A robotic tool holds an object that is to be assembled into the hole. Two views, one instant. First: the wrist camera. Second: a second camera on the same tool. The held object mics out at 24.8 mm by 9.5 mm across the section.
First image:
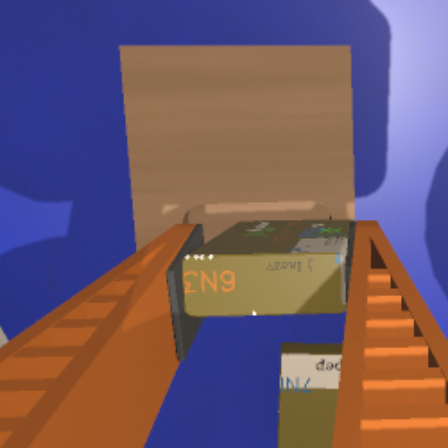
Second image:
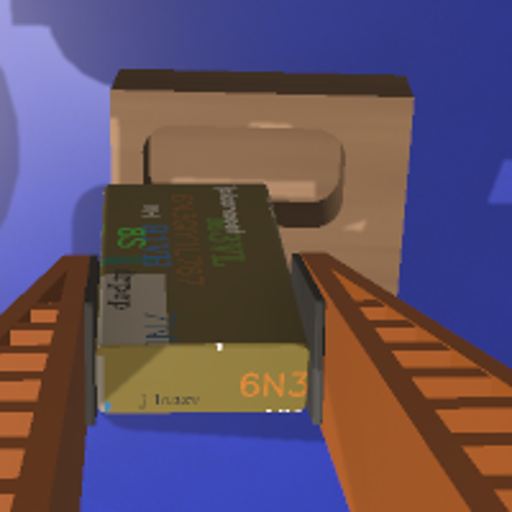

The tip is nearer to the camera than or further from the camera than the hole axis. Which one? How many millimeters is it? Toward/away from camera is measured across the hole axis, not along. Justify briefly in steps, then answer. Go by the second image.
Tip at (185, 211), hole at (242, 177)
Gap along the axis ≈ 11.8 mm
Pushed straight in, it lands at (190, 184)
Its miss has a component of 13.4 px further from the camera
Scale that way ≈ 5.82 px/mm
Offset = 13.4 / 5.82 = 2.3 mm
Answer: further, 2.3 mm

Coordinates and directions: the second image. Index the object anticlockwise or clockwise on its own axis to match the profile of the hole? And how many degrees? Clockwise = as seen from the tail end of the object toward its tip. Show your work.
Across its tip, its midline runs from (104, 212) to (267, 210)
Matched to the hole, that would run from (104, 212) to (267, 210)
So it's rolled about 0°
Answer: 0°

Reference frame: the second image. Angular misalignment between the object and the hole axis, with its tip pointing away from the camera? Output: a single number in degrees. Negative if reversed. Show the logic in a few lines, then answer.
If it were straight, the object would be seen about 22° from end-on
It's seen about 25° from end-on
Its tail end leans 25 - 22 = 3° further from the camera, so its tip points nearer to the camera
Answer: -3

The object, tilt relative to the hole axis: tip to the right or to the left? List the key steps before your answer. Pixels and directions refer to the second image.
Tip at (185, 211)
30 mm back along its center line: (195, 310)
If it were straight, that would be at (169, 298)
The difference has a component of 27.2 px to the right
At about 7.77 px/mm, that's 27.2 / 7.77 = 3.5 mm
Its tail end leans asin(3.5 / 30) = 7° that way, so its tip points to the left
Answer: left

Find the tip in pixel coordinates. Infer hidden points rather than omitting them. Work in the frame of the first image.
(297, 242)

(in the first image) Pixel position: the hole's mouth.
(258, 240)

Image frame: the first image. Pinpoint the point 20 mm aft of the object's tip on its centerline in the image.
(285, 258)

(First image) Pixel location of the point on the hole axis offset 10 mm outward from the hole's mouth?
(257, 249)

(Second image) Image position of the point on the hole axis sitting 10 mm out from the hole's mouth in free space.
(240, 199)

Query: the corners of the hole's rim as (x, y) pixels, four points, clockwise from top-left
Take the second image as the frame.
(142, 124), (347, 129), (340, 229), (142, 221)

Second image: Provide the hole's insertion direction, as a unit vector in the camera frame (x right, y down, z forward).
[0.11, -0.37, 0.92]

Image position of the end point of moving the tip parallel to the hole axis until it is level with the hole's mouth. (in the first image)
(296, 232)
